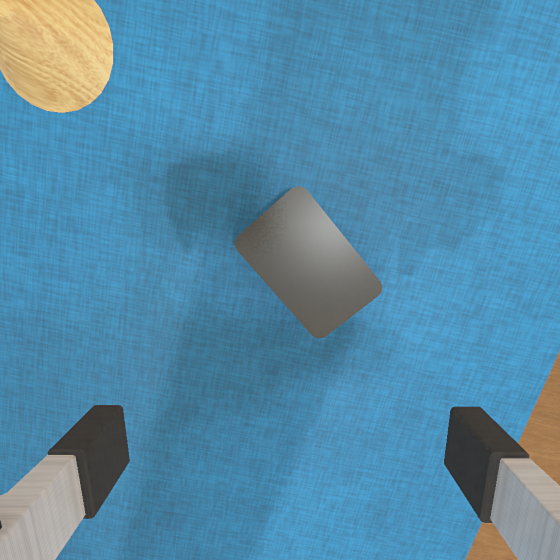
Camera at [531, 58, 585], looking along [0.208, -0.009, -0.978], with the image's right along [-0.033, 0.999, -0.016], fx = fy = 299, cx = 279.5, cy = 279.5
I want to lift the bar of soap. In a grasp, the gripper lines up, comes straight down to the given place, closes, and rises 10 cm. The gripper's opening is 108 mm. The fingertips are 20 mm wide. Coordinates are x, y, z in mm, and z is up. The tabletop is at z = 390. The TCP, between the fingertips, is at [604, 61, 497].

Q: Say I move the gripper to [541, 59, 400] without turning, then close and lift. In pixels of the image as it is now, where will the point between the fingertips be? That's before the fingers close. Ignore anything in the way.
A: [285, 232]

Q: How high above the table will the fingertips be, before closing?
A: 10 mm

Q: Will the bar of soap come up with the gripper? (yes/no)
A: yes
